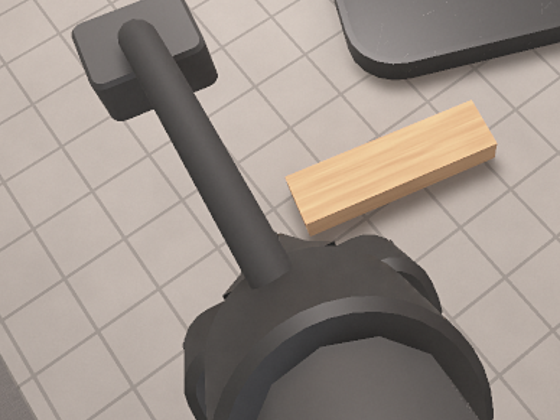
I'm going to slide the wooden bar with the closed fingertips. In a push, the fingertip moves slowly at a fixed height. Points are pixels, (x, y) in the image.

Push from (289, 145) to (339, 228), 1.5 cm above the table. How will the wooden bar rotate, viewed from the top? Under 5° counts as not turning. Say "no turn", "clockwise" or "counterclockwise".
counterclockwise

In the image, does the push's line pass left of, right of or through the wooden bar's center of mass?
Left of it

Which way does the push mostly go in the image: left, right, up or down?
down
